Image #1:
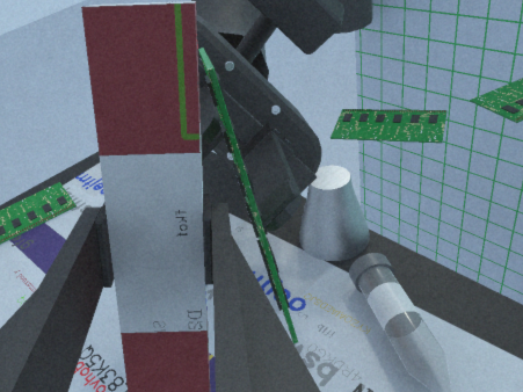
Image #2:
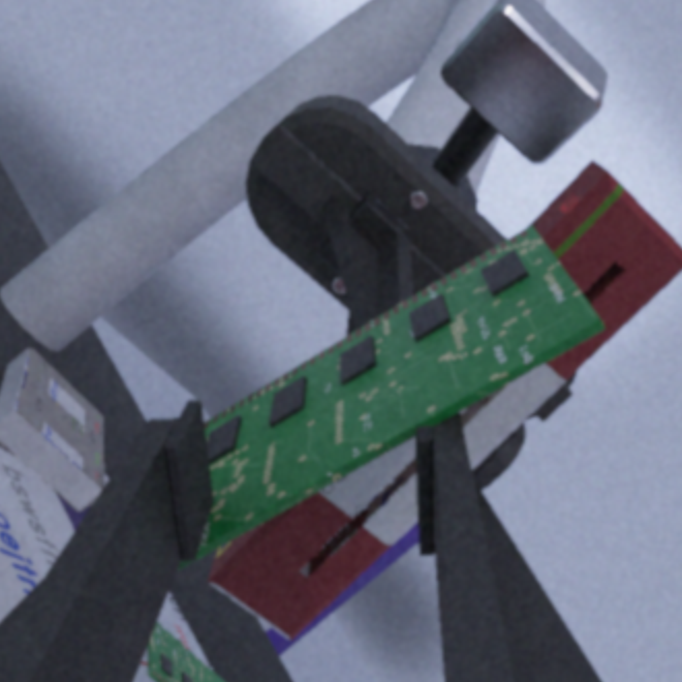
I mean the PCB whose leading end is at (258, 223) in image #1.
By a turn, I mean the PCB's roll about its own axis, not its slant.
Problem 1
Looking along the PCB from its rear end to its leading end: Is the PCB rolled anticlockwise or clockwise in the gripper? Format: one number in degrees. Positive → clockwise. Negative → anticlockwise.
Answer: -30
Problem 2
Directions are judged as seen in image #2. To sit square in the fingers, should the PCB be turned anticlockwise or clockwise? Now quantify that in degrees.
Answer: Clockwise, 30 degrees
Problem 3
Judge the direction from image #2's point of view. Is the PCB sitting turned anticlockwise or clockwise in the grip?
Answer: Anticlockwise
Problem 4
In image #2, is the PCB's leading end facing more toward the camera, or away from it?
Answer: Away
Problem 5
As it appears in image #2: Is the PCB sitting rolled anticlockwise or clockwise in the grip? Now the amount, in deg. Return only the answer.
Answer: Anticlockwise, 30 degrees
